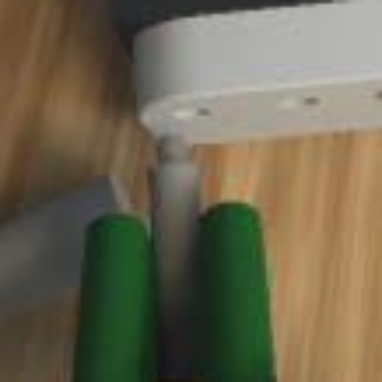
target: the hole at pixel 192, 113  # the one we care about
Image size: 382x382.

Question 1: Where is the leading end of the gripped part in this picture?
(170, 137)
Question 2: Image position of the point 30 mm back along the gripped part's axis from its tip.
(183, 333)
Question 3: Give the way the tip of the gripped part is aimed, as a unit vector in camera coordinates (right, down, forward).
[-0.10, -0.93, 0.34]
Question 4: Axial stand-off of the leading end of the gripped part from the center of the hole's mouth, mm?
2.1 mm
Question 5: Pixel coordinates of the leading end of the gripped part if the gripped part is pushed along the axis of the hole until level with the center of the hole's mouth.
(169, 124)
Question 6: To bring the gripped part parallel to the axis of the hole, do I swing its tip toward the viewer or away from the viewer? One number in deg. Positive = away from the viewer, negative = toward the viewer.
-1.3
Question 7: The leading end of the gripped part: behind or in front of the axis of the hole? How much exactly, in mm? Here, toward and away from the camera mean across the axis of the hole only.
Can't tell exactly from this view: probably between 1.0 mm in front and 10.0 mm behind. I'd look again from closer, or from another side.
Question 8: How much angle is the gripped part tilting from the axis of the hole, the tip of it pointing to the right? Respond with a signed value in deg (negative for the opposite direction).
-0.2
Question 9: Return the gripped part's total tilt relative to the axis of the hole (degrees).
1.4°
